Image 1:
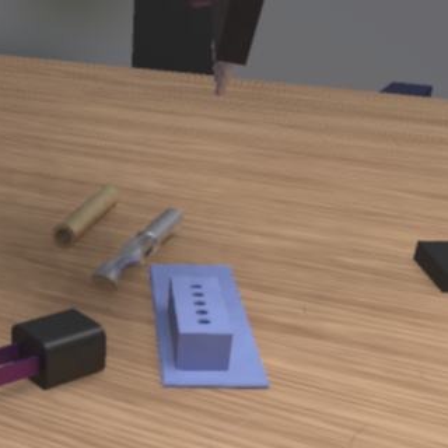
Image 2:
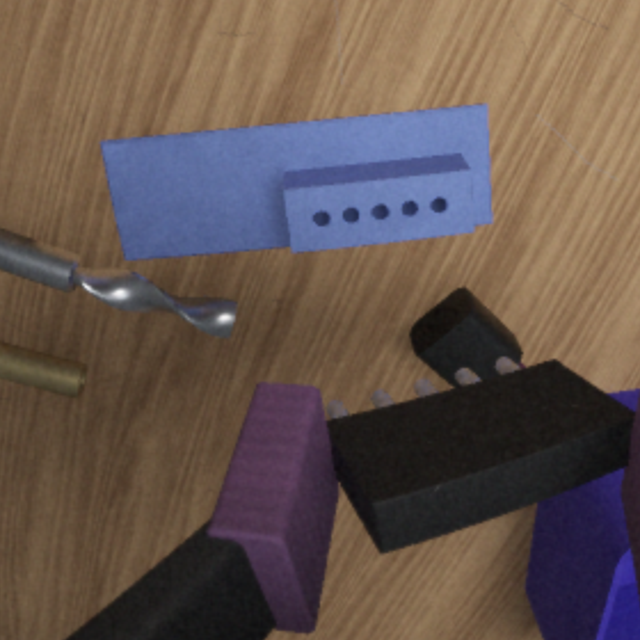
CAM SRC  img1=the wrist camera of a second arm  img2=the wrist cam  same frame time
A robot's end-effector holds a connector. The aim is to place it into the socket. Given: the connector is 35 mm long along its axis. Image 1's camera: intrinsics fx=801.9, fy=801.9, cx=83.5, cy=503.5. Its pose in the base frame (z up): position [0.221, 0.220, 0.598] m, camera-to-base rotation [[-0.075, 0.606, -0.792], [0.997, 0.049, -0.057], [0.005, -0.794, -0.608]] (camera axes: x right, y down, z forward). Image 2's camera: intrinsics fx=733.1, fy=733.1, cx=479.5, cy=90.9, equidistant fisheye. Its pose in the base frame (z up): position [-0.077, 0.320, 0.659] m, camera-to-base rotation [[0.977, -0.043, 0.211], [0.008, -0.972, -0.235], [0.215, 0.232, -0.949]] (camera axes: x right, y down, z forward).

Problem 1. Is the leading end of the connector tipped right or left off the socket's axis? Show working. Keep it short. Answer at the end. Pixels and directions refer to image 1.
Leading end at [217, 70]
10 mm back along its center line: [226, 36]
If it were straight, that would be at [221, 33]
The difference has a component of 5.6 px right
At about 3.32 px/mm, that's 5.6 / 3.32 = 1.7 mm
Its rear end leans asin(1.7 / 10) = 10° that way, so its leading end points left
Answer: Left
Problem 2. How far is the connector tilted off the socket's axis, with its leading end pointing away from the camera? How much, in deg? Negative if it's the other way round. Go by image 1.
+14
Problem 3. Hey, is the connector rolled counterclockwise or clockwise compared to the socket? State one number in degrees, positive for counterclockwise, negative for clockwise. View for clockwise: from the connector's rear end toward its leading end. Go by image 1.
-2
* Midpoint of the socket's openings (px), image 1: [199, 302]
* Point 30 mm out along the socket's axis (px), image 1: [207, 221]
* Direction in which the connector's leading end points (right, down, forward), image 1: [-0.14, 0.61, 0.78]
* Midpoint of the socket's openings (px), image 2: [380, 212]
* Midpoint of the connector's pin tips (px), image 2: [422, 386]
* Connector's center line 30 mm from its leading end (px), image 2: [502, 470]
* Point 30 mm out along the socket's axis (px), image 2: [392, 262]
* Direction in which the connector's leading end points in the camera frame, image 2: [-0.44, -0.06, 0.89]
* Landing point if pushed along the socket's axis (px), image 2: [380, 217]
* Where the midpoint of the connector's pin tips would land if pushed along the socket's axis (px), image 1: [195, 302]
